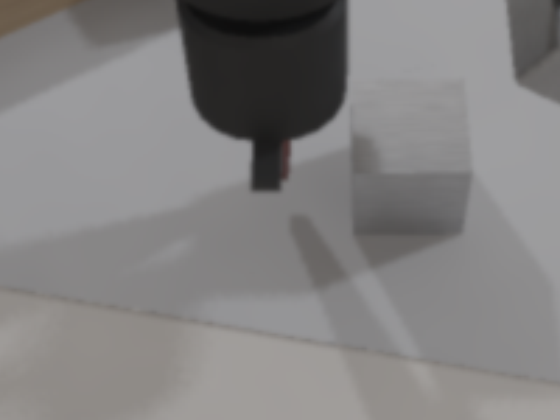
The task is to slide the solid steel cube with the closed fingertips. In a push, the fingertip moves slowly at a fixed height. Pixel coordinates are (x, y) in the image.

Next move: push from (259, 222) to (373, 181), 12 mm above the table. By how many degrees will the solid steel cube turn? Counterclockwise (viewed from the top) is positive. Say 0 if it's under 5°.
0
